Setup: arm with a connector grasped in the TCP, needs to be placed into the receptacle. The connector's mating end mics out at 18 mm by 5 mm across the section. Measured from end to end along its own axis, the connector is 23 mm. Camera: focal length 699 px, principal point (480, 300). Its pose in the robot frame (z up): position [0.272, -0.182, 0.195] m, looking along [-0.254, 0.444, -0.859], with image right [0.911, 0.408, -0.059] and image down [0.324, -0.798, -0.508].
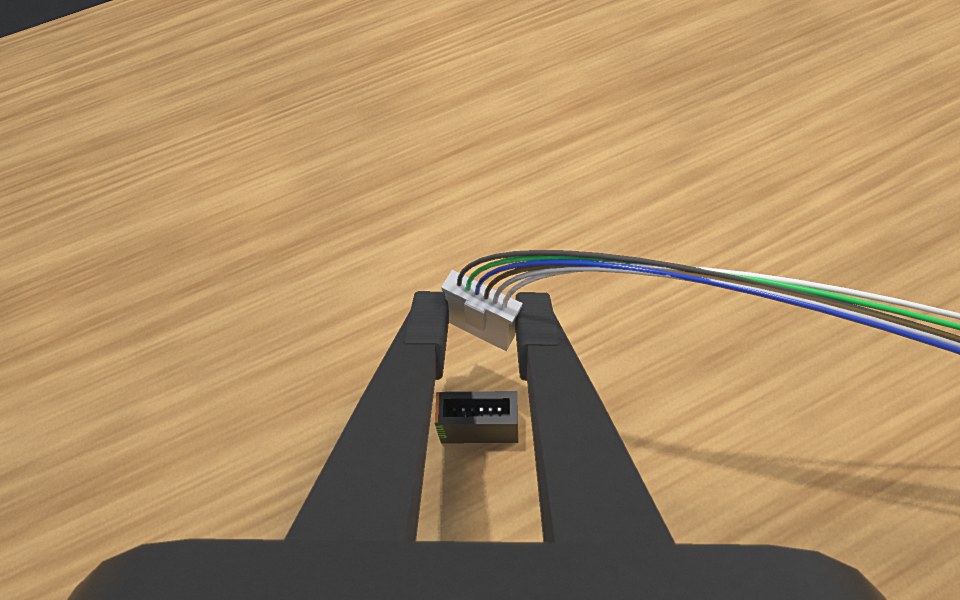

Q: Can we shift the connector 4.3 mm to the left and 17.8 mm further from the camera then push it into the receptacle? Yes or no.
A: No. That move goes the wrong way. Tilt the connector's upper end 3° to the left and 7° further from the camera, pivoting on its bottom. Roll it 27° anticlockwise, as seen from its upper end. Move the connector 4.3 mm to the left and 17.8 mm nearer to the camera. Then guide it straight in.

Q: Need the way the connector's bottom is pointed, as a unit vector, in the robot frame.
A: [-0.10, 0.07, -0.99]

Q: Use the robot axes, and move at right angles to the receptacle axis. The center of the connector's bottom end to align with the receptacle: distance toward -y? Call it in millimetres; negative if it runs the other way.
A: 17.5

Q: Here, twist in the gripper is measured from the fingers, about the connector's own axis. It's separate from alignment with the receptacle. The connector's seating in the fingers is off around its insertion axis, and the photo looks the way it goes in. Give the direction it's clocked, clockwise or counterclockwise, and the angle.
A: clockwise, 27°

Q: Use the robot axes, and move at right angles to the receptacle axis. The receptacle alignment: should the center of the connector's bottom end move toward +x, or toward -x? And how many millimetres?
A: +x, 5.6 mm

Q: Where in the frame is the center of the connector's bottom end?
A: (481, 329)

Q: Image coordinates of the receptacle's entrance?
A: (476, 407)

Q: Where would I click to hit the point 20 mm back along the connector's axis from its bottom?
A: (481, 299)

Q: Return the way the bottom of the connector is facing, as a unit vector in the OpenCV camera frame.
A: [0.00, 0.41, 0.91]

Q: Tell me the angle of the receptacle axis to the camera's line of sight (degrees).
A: 22°

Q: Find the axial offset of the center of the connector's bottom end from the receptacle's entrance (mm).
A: 10.8 mm

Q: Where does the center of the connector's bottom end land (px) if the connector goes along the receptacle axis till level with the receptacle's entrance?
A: (483, 347)
